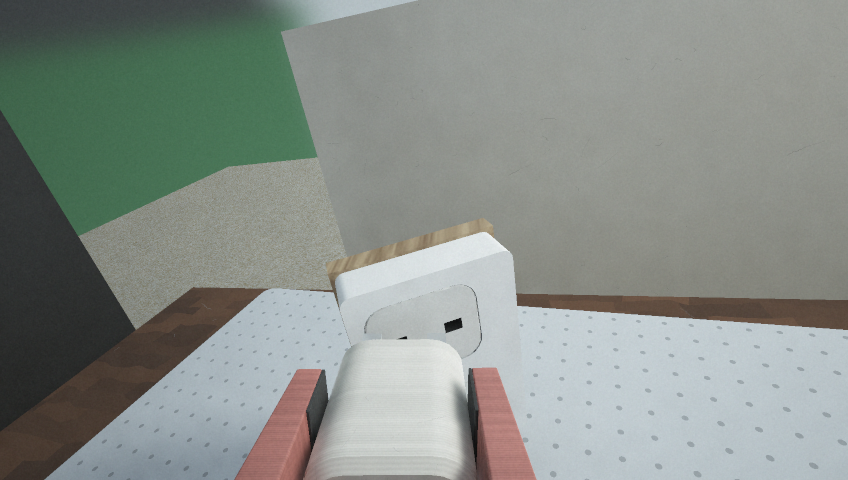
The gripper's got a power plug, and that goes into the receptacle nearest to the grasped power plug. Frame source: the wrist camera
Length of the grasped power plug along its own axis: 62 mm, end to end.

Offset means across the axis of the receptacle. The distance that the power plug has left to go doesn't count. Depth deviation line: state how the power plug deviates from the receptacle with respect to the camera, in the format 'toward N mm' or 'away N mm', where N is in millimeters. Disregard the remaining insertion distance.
toward 9.5 mm
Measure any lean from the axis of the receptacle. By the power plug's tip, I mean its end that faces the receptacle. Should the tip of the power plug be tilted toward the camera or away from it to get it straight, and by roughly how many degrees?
Toward the camera, 10°
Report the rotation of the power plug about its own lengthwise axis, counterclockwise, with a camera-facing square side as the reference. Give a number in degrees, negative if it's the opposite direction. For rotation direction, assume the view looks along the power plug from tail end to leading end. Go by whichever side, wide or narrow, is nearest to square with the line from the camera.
6
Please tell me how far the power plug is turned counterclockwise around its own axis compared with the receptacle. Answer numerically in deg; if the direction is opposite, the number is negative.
-10
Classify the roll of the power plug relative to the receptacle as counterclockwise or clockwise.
Clockwise
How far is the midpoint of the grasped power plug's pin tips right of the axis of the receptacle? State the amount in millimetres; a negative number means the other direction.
-7.6
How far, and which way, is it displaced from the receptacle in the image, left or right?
7.6 mm left
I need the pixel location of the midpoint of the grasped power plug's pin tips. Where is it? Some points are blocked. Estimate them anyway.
(404, 337)
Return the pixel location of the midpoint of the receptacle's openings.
(426, 334)
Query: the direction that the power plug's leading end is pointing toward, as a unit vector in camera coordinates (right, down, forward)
[0.01, -0.33, 0.94]
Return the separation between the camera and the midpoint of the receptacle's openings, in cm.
15.7 cm
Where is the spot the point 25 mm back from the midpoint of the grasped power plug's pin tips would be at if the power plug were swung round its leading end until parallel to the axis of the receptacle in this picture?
(425, 387)
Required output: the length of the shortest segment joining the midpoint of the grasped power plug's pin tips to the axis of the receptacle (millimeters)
12.2
